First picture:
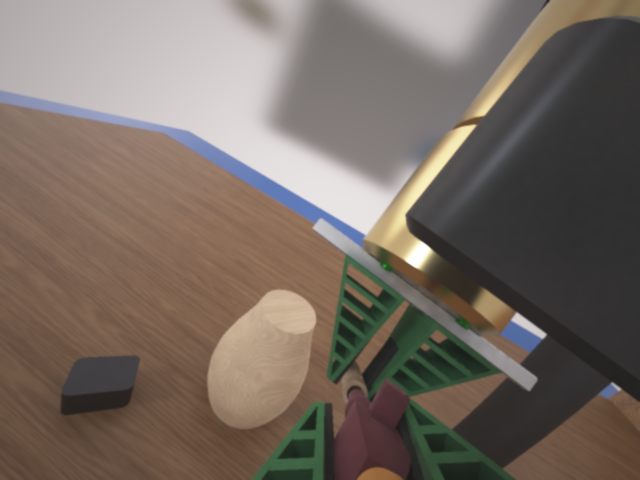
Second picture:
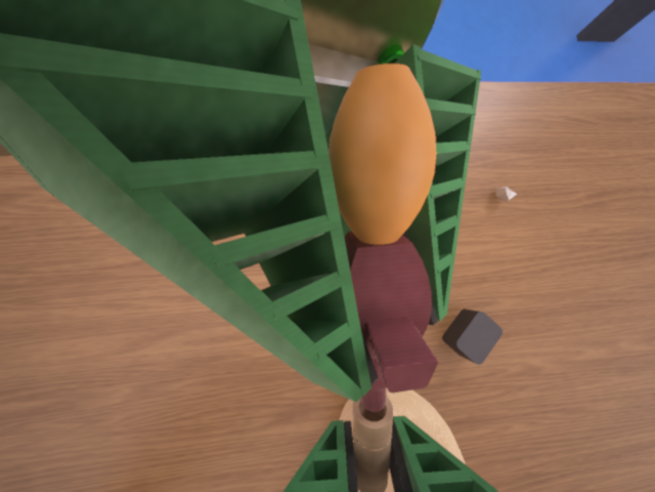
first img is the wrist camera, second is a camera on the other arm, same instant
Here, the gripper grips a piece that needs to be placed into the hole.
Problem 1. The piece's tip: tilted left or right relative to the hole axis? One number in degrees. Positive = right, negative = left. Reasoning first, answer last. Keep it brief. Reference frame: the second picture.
Tip at x=373, y=400
50 mm back along its center line: x=380, y=145
If it were straight, that would be at x=379, y=145
The difference has a component of 0.3 px right
At about 7.61 px/mm, that's 0.3 / 7.61 = 0.0 mm
Its rear end leans asin(0.0 / 50) = 0° that way
=> 0
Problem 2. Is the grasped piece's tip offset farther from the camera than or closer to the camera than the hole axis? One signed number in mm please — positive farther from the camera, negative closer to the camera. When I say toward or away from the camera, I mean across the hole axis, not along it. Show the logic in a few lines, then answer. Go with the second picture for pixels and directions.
The second picture: tip at x=373, y=400, hole at x=372, y=407
The first picture: tip at x=356, y=397, hole at x=355, y=394
Let g be the gap along the axis, d the offset away from the second picture's camera, and s the offset to the right in the second picture
s ≈ 0.1 mm
In the second picture it looks 1.4 mm out along the axis: 0.57 g + 0.82 d = 1.4
In the first picture it looks 0.1 mm across the axis (right is positive): -0.88 d - 0.47 s = 0.1
Solving: g = 2.7 mm, d = -0.2 mm
=> -0.2
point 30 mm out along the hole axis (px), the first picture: x=368, y=453
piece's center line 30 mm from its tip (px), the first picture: x=370, y=460
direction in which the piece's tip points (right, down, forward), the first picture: [0.02, 0.17, 0.98]
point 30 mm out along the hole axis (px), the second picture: x=375, y=289
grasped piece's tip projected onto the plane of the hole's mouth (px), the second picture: x=372, y=408
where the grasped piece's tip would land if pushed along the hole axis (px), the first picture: x=355, y=394
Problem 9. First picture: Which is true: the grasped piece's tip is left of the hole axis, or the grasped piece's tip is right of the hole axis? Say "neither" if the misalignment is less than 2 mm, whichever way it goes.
neither
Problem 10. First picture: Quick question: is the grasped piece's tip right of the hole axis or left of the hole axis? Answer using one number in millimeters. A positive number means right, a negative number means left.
+0.1
